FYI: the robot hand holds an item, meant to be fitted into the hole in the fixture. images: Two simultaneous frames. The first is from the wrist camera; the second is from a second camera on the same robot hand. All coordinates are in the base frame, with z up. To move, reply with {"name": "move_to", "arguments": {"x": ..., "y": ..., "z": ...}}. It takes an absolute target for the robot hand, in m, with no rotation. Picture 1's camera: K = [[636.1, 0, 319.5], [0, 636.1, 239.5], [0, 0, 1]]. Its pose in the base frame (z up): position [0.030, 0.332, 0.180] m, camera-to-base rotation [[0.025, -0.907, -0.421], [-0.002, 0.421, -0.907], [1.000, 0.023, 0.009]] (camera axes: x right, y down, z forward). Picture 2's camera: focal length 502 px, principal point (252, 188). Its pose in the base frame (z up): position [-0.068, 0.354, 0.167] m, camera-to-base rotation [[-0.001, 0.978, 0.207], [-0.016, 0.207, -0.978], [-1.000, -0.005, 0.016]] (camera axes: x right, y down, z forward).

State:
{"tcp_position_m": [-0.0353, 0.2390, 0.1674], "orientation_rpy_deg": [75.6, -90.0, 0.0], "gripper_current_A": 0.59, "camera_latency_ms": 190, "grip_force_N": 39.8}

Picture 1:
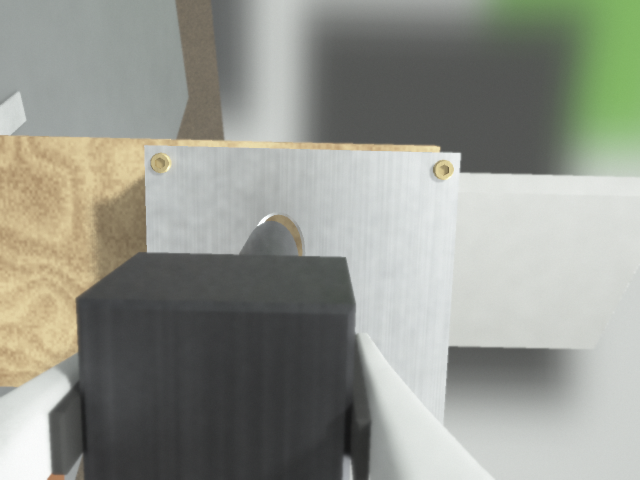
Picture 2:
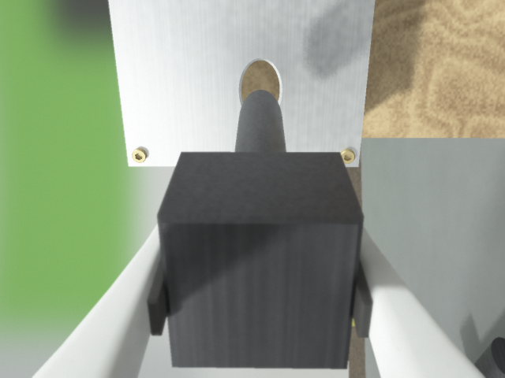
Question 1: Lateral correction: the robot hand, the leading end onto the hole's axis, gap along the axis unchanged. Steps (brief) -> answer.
Now at [-0.0353, 0.2390, 0.1674]
Move by [-0.0031, 0.0008, 0.0001]
x: -0.0353 - 0.0031 = -0.0384
y: 0.2390 + 0.0008 = 0.2398
z: 0.1674 + 0.0001 = 0.1675
Final answer: {"name": "move_to", "arguments": {"x": -0.0384, "y": 0.2398, "z": 0.1675}}
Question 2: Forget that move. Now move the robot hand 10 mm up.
{"name": "move_to", "arguments": {"x": -0.0353, "y": 0.2390, "z": 0.1774}}
